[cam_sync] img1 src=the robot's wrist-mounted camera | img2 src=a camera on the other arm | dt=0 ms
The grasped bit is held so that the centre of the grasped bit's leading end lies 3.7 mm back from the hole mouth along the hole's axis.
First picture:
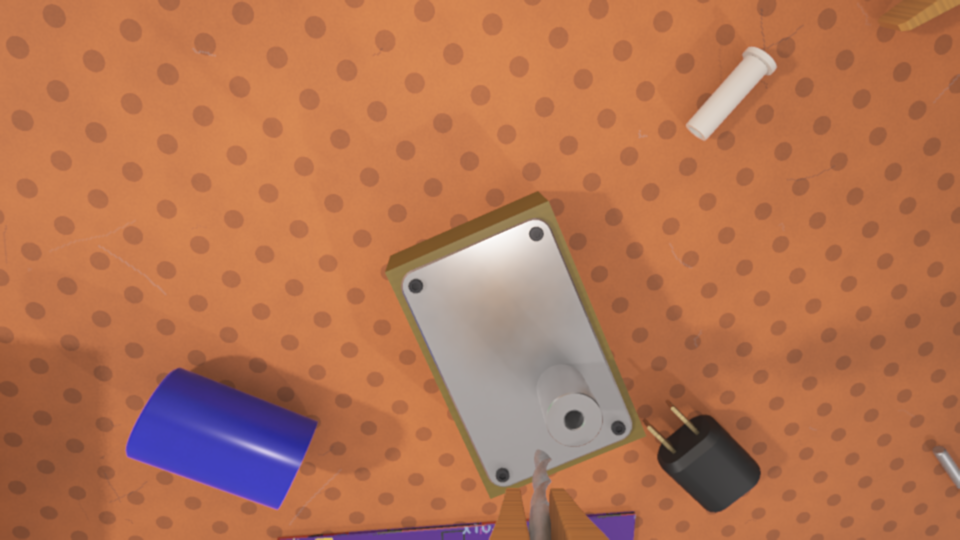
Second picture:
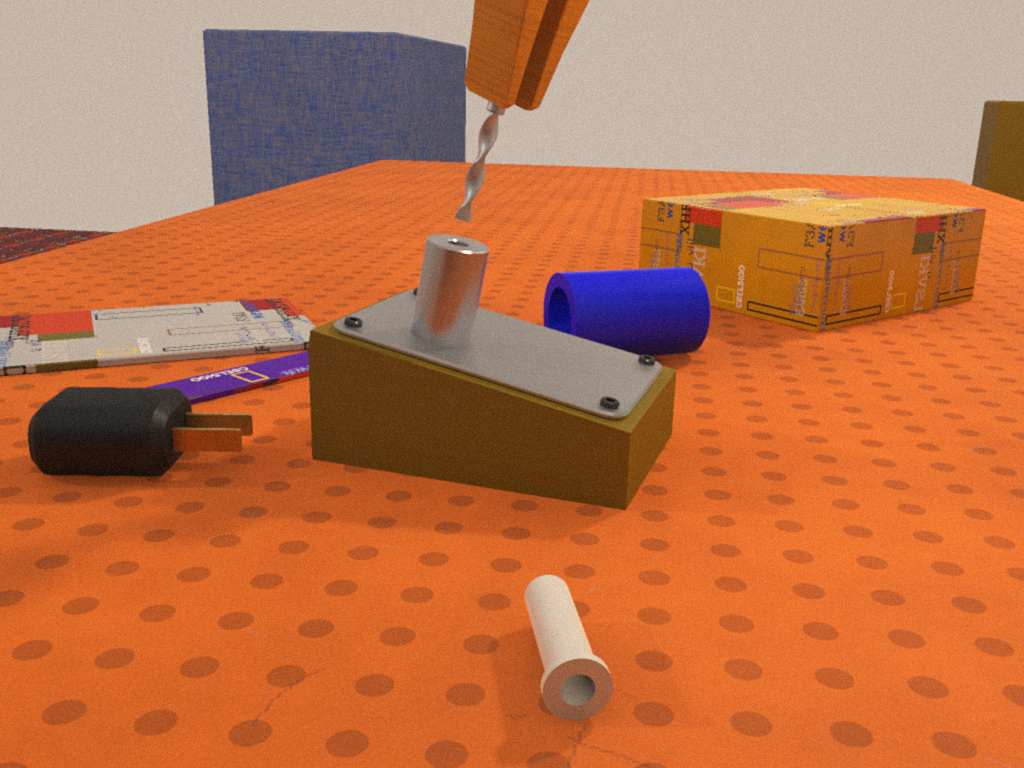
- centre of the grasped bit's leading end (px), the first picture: (543, 455)
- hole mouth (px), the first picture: (574, 420)
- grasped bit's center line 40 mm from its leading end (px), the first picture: (539, 532)
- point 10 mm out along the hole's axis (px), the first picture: (580, 434)
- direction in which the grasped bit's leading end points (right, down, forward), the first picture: [0.13, -0.11, 0.99]
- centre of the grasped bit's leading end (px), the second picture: (462, 220)
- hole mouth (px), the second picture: (458, 242)
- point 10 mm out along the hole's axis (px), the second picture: (464, 207)
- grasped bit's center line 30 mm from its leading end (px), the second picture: (493, 117)
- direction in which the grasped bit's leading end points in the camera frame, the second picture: [-0.30, 0.91, 0.27]
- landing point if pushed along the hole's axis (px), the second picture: (460, 232)
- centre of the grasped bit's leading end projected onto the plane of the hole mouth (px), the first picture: (541, 449)
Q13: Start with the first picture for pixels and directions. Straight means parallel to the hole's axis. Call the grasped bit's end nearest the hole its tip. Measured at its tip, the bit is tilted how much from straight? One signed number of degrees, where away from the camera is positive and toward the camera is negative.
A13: +4°
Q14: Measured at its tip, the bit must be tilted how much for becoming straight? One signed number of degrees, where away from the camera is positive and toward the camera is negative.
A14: -4°
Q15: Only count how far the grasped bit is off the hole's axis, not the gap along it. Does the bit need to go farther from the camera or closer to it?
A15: Closer to the camera, by 6.1 mm.
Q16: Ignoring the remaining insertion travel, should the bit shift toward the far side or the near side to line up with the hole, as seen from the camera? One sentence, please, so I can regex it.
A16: It should shift toward the near side.
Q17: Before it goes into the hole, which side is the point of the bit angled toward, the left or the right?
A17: It's angled toward the right.
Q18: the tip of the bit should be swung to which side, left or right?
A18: left
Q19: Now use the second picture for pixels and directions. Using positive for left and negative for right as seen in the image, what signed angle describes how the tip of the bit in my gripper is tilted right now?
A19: 6°
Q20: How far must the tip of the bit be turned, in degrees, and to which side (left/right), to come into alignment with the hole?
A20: 6 degrees, right
